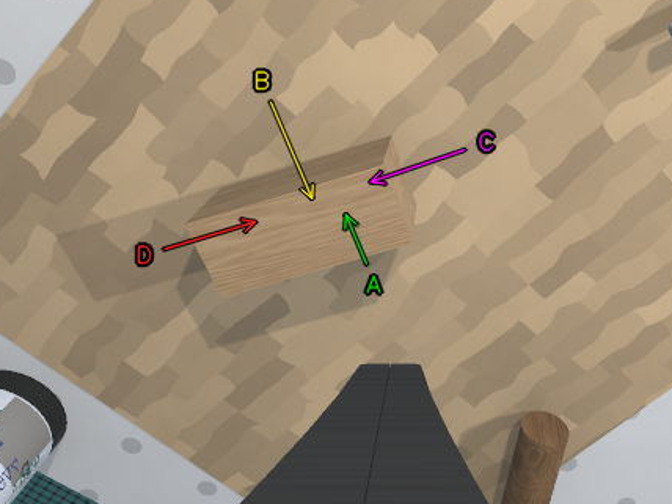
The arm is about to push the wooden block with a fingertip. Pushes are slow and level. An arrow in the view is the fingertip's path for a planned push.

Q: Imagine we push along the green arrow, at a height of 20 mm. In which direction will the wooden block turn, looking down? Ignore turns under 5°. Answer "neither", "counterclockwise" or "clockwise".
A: counterclockwise

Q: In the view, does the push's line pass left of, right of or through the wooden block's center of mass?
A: Right of it

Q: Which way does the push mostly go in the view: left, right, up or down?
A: up
